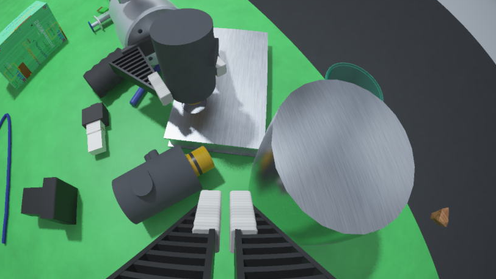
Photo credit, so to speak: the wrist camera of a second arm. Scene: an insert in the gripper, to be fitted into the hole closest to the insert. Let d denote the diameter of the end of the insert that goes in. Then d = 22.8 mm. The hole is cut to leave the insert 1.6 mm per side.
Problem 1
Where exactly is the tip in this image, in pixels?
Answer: [193, 96]
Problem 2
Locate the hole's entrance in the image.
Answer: [194, 102]
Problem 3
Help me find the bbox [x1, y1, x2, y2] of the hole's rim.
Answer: [182, 93, 206, 113]
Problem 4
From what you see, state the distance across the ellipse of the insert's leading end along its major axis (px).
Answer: 21 px
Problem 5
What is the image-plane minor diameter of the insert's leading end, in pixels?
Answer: 17 px
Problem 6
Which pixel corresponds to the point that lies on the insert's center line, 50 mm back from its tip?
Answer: [187, 61]
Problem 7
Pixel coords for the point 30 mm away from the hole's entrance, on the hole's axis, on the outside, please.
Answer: [190, 84]
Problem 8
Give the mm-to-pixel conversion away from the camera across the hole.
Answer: 0.8
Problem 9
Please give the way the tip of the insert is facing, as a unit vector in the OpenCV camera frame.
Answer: [0.02, 0.43, 0.90]
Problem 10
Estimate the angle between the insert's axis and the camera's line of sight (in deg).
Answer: 37°
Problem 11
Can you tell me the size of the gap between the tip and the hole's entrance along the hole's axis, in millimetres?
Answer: 12 mm
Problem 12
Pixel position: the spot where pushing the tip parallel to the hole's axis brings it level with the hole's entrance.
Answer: [194, 103]
